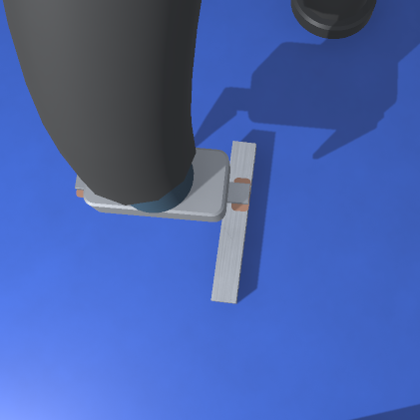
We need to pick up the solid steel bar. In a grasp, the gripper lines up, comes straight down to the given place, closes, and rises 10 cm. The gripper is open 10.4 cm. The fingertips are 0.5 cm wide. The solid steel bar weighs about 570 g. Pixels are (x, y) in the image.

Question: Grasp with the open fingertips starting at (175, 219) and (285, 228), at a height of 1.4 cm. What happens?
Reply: It's held firmly, and lifts cleanly.
